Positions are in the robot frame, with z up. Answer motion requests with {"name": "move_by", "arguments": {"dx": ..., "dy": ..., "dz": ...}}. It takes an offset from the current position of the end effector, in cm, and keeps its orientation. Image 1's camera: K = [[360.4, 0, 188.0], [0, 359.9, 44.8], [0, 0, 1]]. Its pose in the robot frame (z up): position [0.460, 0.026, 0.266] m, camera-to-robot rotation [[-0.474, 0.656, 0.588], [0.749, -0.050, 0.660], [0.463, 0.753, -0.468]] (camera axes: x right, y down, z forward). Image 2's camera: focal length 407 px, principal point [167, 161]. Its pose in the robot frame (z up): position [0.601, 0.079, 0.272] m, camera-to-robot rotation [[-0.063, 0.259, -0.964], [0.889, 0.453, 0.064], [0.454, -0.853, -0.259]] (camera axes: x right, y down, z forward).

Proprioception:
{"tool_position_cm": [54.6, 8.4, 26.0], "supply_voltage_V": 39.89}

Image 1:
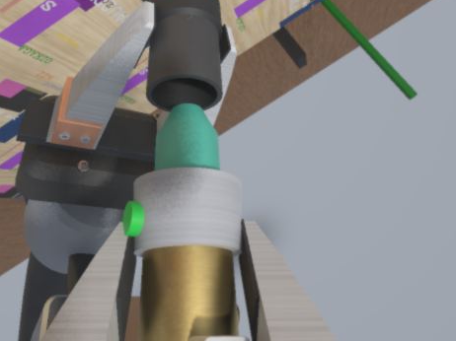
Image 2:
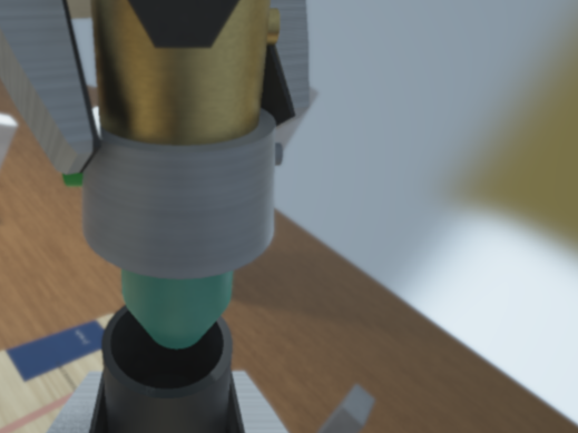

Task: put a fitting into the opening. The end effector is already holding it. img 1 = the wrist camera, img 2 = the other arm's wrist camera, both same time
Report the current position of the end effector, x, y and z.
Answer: [54.6, 8.4, 26.0]
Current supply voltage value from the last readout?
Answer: 39.89 V
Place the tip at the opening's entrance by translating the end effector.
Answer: {"name": "move_by", "arguments": {"dx": -0.2, "dy": 0.0, "dz": -0.4}}
